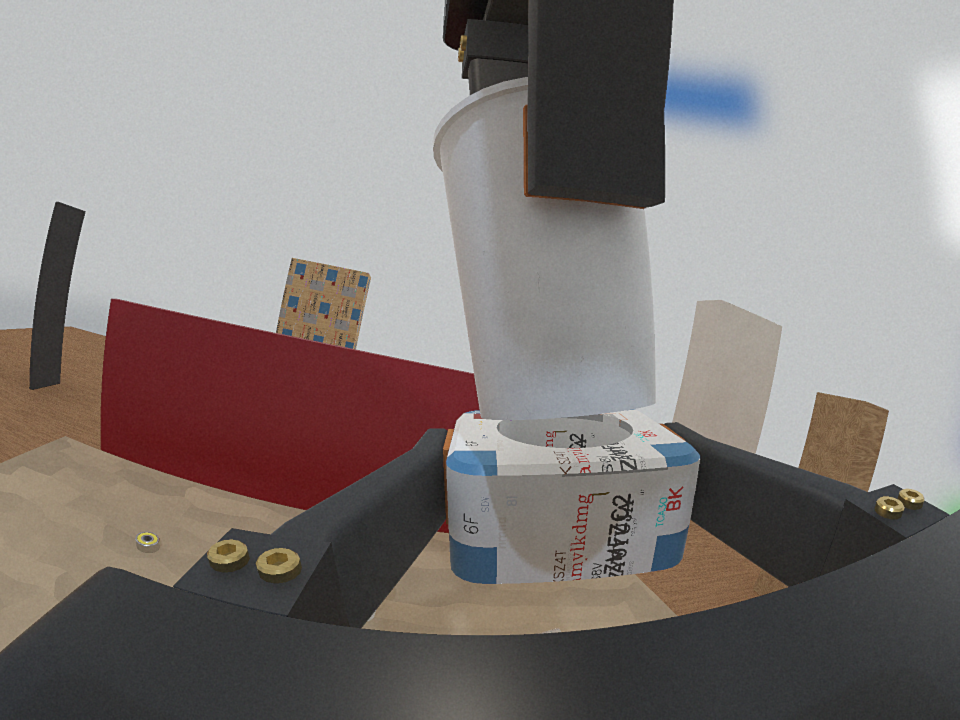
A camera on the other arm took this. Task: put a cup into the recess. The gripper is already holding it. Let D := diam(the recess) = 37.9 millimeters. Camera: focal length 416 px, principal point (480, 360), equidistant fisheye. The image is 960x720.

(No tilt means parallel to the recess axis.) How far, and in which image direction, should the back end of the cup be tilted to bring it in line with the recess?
6° to the right
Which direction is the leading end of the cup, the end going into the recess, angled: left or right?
right
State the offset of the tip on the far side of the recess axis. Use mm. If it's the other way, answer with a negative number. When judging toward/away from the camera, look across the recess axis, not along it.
-30.7
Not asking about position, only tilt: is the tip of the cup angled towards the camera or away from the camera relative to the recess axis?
Towards
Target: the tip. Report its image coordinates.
(568, 409)
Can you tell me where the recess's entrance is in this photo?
(565, 426)
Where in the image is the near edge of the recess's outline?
(563, 448)
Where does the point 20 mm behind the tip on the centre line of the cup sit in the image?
(559, 310)
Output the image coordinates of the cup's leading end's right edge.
(653, 401)
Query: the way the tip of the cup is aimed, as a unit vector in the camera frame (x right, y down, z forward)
[0.08, 0.99, -0.07]
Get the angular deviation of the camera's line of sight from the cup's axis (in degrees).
86
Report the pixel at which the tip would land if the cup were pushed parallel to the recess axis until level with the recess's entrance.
(566, 466)
